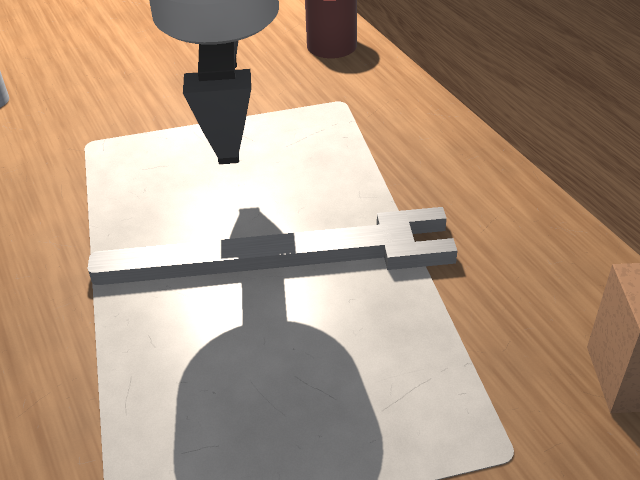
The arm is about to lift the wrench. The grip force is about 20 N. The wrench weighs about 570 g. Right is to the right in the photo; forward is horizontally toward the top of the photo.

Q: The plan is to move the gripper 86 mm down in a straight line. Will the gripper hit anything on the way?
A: Yes.
